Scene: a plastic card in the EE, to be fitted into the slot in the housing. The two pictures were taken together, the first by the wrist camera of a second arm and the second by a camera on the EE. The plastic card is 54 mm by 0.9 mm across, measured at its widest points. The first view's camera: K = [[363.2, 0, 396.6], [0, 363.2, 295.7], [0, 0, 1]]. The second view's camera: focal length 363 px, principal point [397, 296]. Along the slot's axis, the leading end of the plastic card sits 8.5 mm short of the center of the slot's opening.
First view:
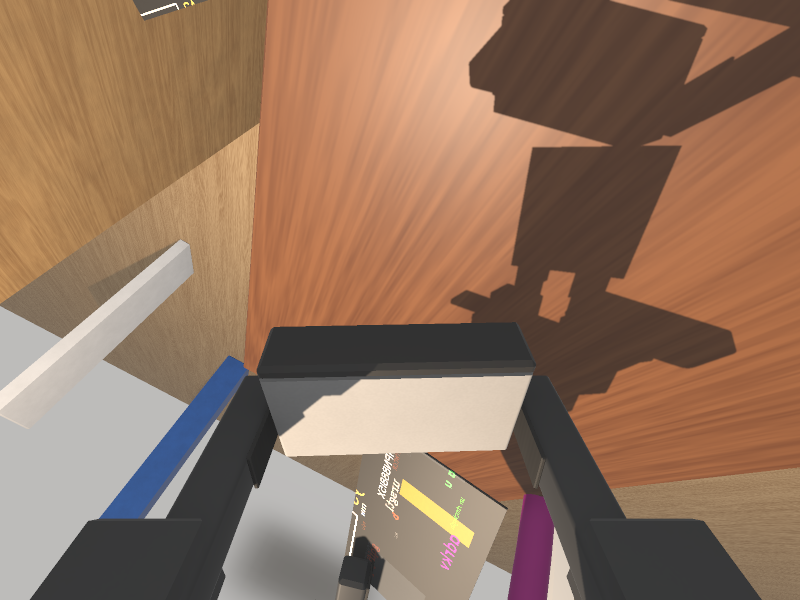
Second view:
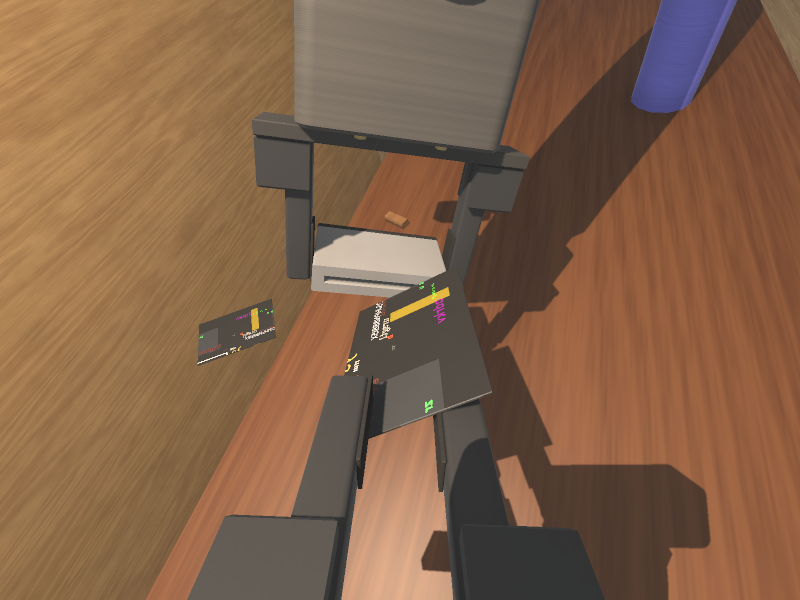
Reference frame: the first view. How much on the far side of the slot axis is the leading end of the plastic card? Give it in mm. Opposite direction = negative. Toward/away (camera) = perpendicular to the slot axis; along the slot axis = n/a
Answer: -4
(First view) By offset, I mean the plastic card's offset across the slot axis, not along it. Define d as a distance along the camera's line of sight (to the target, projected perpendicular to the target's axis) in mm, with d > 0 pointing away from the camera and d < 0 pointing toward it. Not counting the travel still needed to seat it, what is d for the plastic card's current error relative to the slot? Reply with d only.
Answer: -4
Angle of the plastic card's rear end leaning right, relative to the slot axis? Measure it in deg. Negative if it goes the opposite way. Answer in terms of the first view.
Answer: -7.9
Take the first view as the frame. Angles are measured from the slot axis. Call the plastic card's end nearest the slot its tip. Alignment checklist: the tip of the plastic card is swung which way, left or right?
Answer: right
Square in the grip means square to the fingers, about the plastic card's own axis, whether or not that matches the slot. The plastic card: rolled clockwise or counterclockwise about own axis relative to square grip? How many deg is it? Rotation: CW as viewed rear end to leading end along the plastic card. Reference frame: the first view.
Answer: counterclockwise, 29.3 deg
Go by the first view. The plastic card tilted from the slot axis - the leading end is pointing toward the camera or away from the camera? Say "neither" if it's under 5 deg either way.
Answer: away
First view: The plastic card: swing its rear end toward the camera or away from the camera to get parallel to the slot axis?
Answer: away
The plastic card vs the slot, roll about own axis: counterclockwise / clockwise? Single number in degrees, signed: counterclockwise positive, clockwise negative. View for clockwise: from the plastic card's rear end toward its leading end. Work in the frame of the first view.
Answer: 39.6
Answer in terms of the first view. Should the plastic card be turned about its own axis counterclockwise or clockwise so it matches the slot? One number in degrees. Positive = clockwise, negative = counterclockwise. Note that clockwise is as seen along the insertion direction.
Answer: 39.6
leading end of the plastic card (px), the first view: [431, 456]
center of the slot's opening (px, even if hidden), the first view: [396, 429]
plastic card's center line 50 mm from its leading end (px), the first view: [405, 549]
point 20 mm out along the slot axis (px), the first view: [396, 460]
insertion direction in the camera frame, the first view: [0.01, -0.79, -0.61]
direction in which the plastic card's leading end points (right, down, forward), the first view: [0.17, -0.90, -0.40]
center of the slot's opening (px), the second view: [380, 284]
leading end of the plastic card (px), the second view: [406, 290]
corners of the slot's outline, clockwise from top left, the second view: [325, 276], [434, 287], [432, 291], [325, 281]
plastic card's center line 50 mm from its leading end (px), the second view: [405, 350]
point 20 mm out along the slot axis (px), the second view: [383, 312]
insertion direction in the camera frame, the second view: [-0.09, -0.67, 0.73]
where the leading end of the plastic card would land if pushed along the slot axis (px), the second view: [404, 279]
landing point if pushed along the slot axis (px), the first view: [433, 442]
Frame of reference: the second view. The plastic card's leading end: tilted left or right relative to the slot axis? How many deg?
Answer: right, 5.6 deg
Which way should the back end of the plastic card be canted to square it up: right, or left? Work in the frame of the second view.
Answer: It should be canted right.
